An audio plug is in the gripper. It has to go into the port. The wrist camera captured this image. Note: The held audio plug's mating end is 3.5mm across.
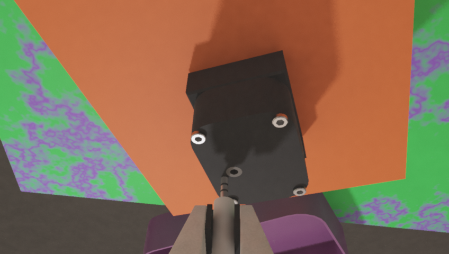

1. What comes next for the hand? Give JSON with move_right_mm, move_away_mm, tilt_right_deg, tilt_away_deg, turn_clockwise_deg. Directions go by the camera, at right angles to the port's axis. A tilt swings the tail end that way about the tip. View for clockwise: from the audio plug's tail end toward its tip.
{"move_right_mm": 4.5, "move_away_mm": -4.4, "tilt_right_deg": 0, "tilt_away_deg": 0, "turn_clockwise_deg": 0}
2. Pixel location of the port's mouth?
(234, 171)
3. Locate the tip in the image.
(224, 177)
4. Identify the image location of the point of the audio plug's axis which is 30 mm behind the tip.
(223, 234)
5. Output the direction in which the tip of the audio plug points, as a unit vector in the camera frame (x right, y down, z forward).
[0.01, -0.71, 0.71]
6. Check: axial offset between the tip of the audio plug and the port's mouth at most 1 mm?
yes
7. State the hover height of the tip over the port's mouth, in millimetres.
0 mm
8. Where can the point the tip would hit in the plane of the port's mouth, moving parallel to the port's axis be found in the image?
(224, 177)
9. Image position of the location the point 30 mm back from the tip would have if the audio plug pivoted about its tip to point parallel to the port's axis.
(223, 234)
